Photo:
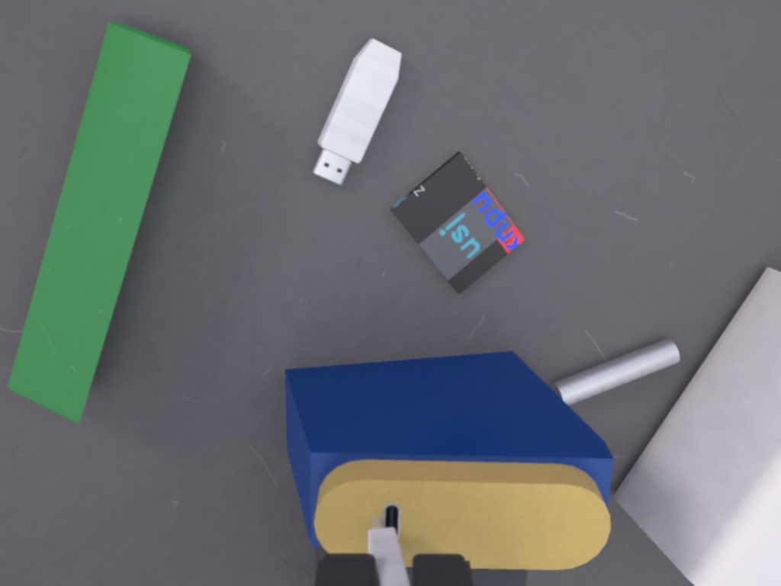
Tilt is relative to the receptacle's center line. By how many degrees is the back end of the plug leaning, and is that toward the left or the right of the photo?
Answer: 8°, toward the right.

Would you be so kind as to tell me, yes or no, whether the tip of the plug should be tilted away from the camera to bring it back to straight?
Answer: No

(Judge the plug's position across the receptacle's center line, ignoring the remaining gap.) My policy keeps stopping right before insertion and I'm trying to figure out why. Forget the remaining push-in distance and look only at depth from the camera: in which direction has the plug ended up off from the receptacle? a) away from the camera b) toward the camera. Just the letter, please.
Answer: a

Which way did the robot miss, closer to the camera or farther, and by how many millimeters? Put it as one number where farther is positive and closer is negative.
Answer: +2.5 mm

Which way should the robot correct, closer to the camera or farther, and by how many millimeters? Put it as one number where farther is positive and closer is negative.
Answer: -2.5 mm

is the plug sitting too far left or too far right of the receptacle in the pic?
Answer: too far left
